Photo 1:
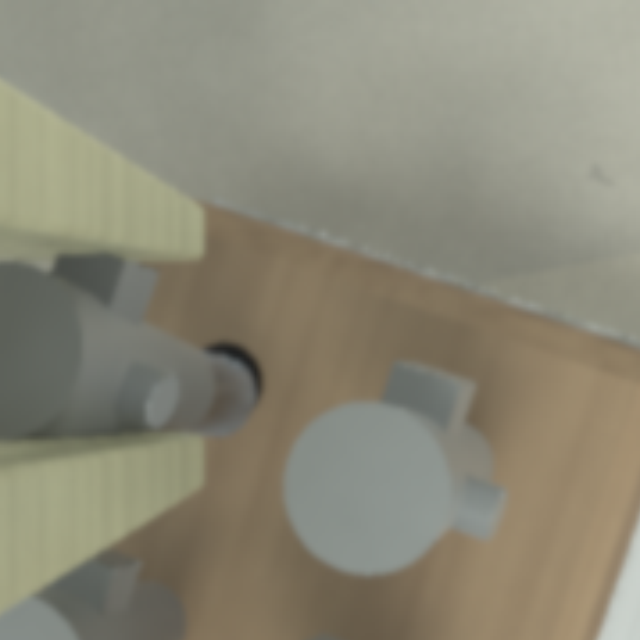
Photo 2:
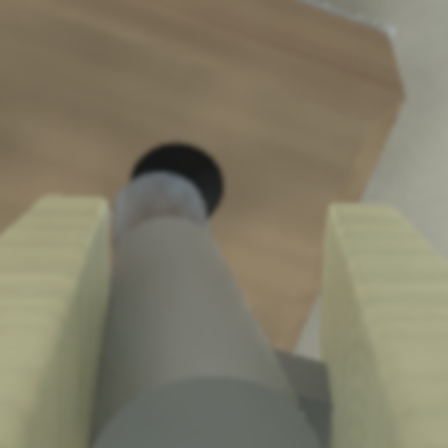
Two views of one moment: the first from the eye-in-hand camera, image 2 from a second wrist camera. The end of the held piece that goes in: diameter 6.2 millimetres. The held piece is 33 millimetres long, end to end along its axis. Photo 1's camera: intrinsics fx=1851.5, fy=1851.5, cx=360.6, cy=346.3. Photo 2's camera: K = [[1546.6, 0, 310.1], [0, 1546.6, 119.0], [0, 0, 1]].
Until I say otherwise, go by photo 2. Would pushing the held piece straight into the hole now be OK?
Not yet. Tilt the held piece's back end 6 degrees left and 5 degrees to the far side, pivoting on its tip. Shift the held piece 0.0010 m right and 0.0008 m to the near side. Then guide it straight in.
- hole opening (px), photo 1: (224, 382)
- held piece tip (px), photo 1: (220, 397)
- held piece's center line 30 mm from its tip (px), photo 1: (26, 355)
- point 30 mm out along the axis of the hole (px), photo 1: (65, 391)
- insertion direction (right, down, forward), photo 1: [0.27, 0.00, 0.96]
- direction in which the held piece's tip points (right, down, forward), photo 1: [0.33, 0.11, 0.94]
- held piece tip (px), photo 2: (158, 216)
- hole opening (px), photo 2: (176, 186)
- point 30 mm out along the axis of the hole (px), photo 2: (154, 439)
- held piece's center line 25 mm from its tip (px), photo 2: (190, 400)
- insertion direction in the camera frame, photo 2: [-0.04, -0.38, 0.92]
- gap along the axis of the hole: 0.0032 m
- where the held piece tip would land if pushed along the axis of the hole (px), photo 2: (160, 195)
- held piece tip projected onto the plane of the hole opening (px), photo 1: (233, 396)
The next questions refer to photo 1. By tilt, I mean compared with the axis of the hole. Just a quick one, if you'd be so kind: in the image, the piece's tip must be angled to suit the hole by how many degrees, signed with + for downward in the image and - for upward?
-7°
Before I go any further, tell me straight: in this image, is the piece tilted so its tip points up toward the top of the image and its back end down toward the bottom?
No
